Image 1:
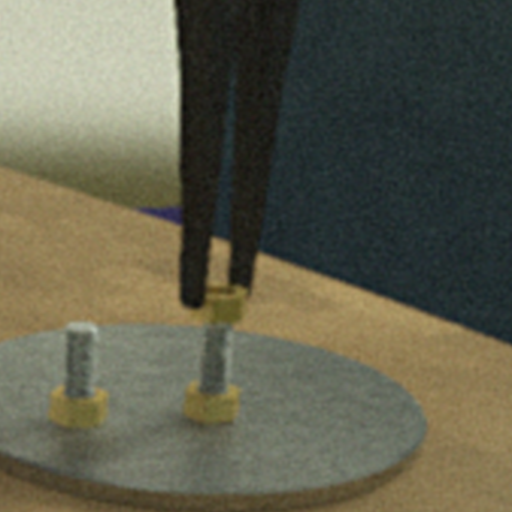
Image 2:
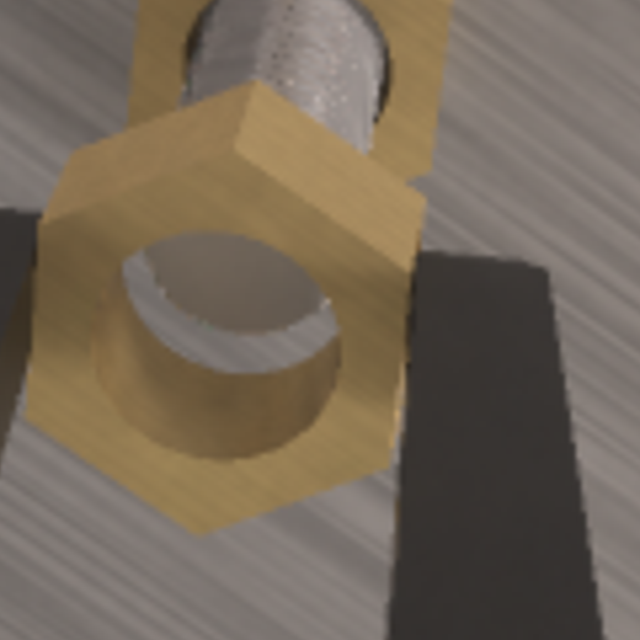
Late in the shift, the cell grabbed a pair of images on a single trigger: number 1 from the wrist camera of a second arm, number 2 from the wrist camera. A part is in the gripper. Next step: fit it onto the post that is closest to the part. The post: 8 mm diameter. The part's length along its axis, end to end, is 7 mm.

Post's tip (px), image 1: (217, 324)
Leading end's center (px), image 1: (218, 316)
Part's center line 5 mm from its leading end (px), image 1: (219, 297)
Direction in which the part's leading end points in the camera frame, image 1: [-0.01, 0.93, 0.36]
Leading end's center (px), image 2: (240, 264)
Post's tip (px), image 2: (245, 243)
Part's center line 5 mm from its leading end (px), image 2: (222, 324)
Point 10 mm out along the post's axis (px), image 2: (217, 365)
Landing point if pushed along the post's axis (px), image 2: (245, 243)
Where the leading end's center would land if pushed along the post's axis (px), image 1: (217, 324)
